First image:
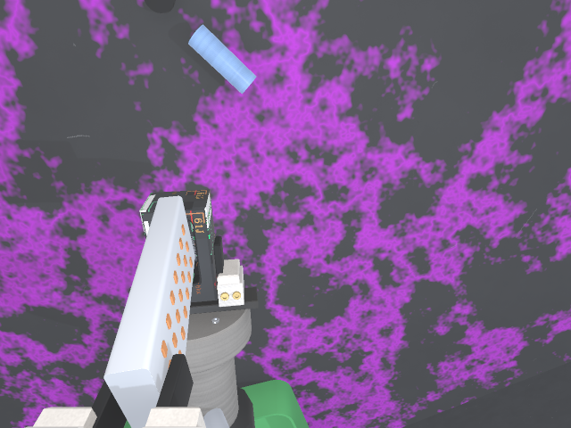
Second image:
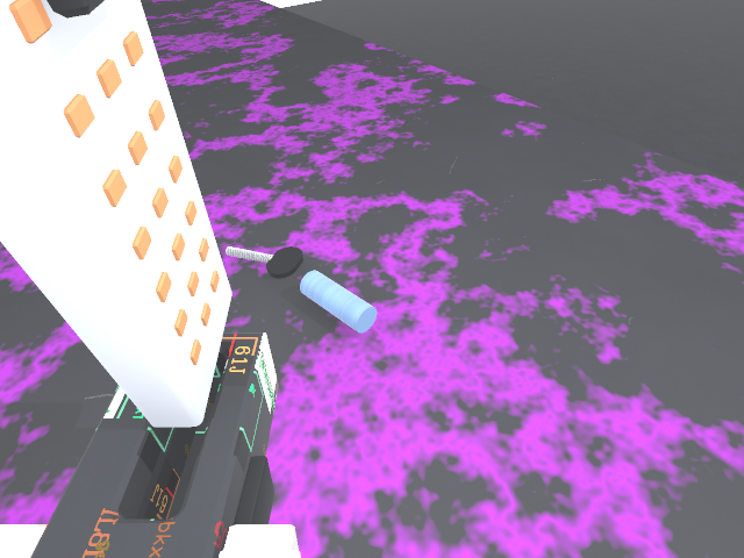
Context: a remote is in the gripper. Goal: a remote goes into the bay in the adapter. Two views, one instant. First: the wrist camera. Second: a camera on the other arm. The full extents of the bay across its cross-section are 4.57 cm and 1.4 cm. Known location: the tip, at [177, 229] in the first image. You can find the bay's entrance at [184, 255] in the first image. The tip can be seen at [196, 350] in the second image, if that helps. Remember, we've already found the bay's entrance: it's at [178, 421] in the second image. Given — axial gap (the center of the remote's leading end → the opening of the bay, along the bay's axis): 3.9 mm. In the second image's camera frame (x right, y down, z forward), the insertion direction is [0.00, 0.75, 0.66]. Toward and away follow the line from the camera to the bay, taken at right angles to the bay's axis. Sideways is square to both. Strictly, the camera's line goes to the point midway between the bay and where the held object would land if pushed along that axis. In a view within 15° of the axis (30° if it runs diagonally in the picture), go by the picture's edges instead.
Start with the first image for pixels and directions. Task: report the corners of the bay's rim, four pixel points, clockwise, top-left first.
[166, 222], [190, 221], [200, 284], [178, 285]
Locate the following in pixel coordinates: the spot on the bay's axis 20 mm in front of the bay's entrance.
[178, 274]
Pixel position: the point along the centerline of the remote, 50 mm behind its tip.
[166, 292]
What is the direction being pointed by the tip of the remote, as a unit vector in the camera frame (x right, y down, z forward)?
[-0.16, -0.54, 0.83]
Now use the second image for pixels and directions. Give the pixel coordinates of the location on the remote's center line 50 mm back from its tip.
[130, 214]
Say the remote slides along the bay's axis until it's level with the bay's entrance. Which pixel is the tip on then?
[199, 359]
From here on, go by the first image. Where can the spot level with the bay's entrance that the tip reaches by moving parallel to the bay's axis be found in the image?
[178, 226]
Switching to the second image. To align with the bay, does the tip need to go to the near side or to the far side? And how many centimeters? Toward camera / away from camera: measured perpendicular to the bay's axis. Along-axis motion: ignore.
near side, 1.64 cm
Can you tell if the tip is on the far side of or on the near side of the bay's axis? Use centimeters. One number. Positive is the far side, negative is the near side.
1.64
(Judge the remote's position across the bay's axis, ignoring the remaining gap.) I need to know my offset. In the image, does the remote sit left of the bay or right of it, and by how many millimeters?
Right of it, 11.1 mm
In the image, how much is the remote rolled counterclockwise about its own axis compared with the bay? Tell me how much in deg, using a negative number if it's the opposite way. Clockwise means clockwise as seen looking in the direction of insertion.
2
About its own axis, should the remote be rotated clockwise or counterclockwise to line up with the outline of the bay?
clockwise
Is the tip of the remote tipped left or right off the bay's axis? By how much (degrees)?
right, 2°
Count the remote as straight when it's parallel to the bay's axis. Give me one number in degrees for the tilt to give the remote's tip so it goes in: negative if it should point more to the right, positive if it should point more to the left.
+2°
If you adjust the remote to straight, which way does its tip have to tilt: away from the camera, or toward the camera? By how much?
Toward the camera, 7 degrees
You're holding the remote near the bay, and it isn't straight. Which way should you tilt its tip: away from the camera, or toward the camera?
toward
